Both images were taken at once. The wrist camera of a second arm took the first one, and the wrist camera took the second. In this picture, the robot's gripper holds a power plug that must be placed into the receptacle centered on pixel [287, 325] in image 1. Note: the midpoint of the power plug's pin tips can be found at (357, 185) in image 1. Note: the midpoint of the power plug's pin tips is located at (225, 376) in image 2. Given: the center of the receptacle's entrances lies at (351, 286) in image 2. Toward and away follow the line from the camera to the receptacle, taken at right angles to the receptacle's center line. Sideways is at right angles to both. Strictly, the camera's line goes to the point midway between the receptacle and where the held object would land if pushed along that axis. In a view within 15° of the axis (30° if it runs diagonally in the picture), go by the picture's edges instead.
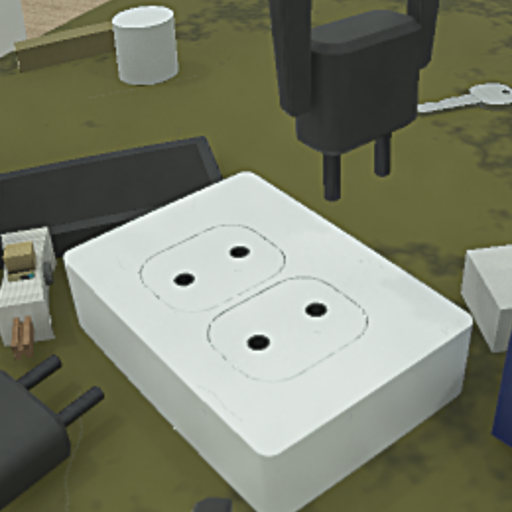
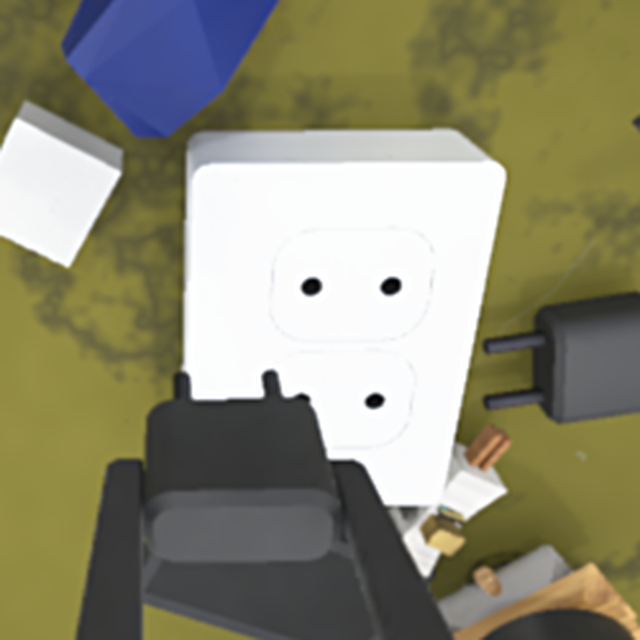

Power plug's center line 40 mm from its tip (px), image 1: (358, 41)
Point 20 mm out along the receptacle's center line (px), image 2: (373, 329)
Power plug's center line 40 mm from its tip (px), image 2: (240, 516)
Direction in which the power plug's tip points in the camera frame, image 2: [0.04, -0.48, 0.88]
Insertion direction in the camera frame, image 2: [0.02, -0.43, 0.90]
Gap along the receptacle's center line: 24.3 mm
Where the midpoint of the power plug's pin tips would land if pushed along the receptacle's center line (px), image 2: (216, 320)
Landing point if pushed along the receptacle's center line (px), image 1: (355, 259)
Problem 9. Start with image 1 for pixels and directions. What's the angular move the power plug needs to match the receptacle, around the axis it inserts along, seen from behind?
3 degrees clockwise
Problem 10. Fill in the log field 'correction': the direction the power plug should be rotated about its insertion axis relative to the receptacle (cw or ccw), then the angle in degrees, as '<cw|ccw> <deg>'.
cw 3
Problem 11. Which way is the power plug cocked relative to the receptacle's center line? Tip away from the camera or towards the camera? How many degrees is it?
Towards, 4 degrees
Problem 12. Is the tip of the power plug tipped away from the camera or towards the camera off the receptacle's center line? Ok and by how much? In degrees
Towards, 4 degrees
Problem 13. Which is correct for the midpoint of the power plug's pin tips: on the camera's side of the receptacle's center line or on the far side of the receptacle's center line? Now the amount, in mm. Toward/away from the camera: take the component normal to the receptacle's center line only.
Far side, 28.0 mm
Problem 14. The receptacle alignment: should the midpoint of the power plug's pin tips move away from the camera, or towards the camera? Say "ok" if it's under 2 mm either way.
Towards
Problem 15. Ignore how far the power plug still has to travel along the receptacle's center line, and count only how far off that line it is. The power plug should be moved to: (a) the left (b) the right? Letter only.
a
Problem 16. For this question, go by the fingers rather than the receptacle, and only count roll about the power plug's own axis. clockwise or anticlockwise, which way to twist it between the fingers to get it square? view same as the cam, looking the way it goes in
clockwise
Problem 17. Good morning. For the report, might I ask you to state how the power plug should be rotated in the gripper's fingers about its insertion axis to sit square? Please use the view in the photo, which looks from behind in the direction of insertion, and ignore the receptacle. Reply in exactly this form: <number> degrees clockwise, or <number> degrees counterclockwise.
3 degrees clockwise
